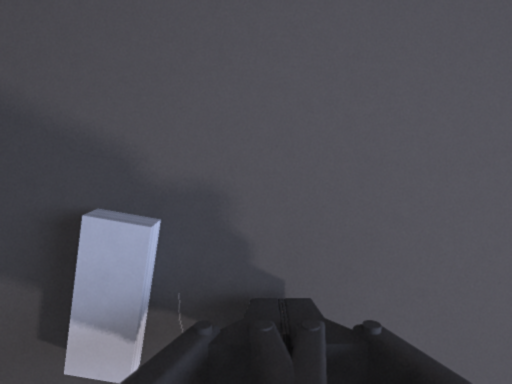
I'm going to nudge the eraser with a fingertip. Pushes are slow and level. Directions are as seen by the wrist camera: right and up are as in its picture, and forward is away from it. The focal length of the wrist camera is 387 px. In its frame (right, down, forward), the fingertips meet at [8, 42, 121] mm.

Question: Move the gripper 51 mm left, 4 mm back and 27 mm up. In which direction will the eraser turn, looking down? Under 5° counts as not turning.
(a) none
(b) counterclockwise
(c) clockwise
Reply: b
